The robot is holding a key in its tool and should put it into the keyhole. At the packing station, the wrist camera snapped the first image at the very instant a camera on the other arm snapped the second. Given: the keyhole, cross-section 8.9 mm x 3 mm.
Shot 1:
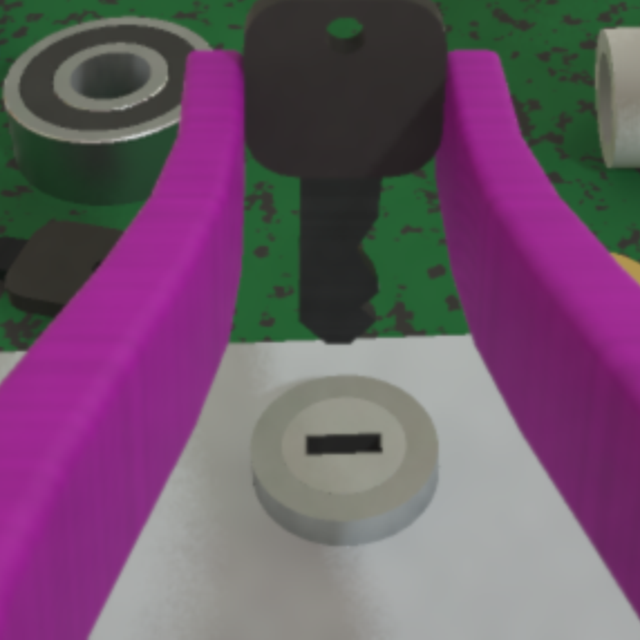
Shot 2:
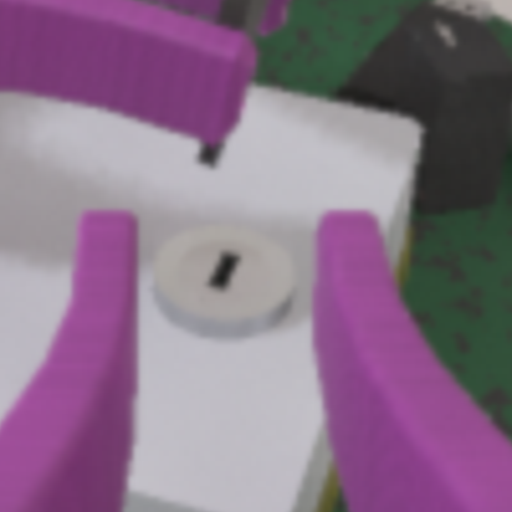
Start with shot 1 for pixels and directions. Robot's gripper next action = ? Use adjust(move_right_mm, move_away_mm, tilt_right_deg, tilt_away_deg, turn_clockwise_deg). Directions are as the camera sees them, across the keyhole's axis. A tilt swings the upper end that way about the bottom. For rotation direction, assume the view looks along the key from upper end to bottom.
adjust(-0.1, 3.5, -4, -8, 1)
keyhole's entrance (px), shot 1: (343, 444)
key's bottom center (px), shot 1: (337, 337)
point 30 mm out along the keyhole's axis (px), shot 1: (331, 249)
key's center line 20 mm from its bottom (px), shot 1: (341, 177)
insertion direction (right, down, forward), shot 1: [0.07, 0.84, 0.53]
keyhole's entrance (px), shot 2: (224, 270)
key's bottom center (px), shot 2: (209, 161)
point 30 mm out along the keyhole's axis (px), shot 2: (236, 113)
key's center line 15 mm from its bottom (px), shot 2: (226, 85)
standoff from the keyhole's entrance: 20.6 mm
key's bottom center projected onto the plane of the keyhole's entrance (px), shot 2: (202, 266)
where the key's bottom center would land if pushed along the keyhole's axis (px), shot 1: (346, 467)
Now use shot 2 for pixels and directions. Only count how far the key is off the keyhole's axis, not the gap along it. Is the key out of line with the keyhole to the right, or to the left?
left
